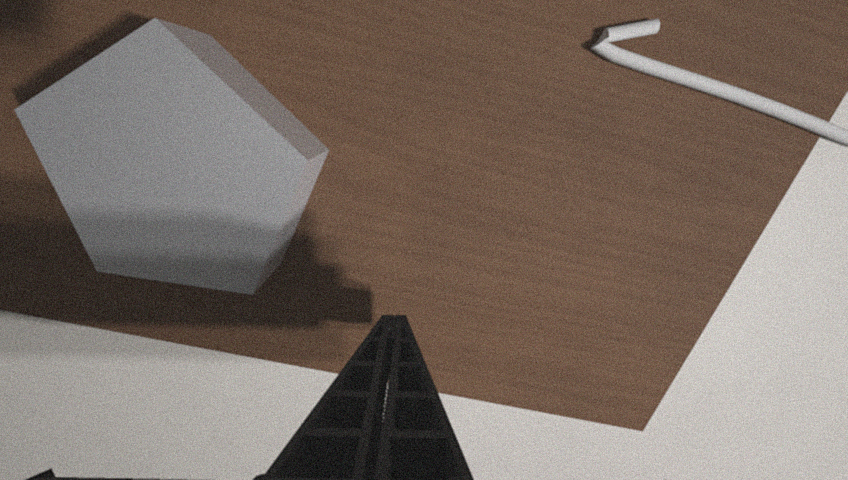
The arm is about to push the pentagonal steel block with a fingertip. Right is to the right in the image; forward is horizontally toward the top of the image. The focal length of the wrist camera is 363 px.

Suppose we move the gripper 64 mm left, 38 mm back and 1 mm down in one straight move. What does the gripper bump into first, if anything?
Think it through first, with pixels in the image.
Path of the gripper's tip: [394, 334] to [246, 409]
Height above the table: 16 mm to 15 mm
Nothing is in the way.
Answer: Nothing

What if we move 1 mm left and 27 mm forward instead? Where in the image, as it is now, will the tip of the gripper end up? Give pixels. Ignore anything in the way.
[390, 270]

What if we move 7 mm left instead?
[375, 334]
